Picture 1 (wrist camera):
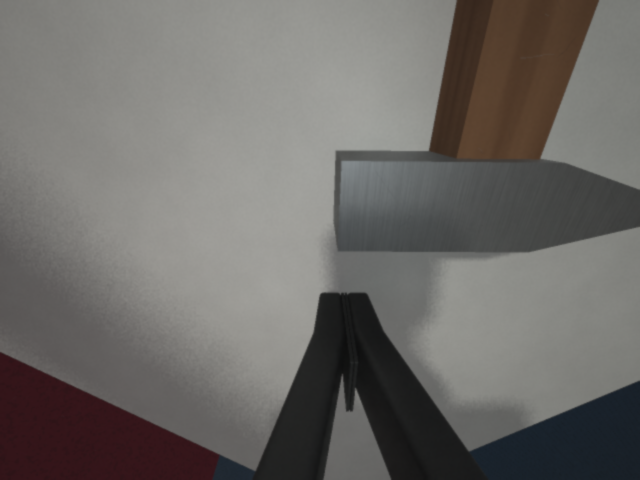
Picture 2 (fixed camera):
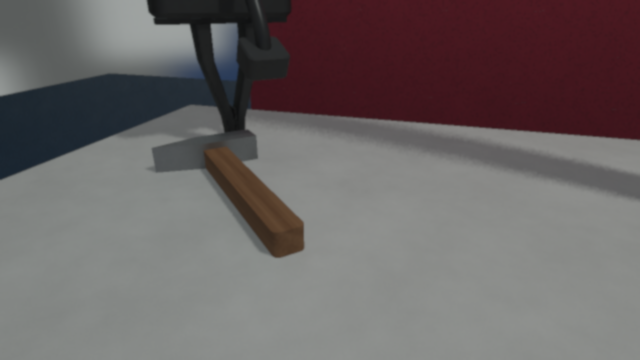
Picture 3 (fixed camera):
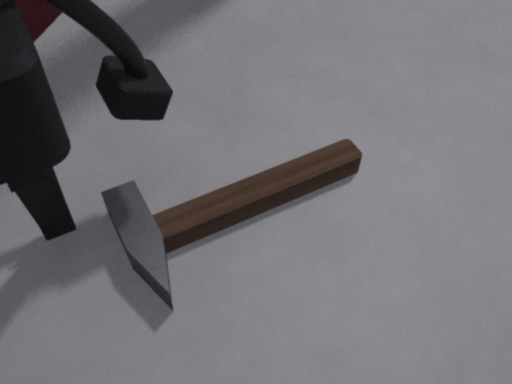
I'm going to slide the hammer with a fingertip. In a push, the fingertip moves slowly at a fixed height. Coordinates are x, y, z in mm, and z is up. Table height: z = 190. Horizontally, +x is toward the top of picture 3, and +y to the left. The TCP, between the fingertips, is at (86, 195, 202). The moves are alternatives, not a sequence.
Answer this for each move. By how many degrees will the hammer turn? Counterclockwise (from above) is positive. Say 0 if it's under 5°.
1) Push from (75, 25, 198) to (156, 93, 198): 50
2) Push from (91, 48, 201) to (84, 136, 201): 34
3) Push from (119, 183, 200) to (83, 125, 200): 0
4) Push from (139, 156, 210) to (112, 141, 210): 0
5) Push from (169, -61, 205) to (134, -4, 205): 0
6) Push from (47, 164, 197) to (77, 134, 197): 0
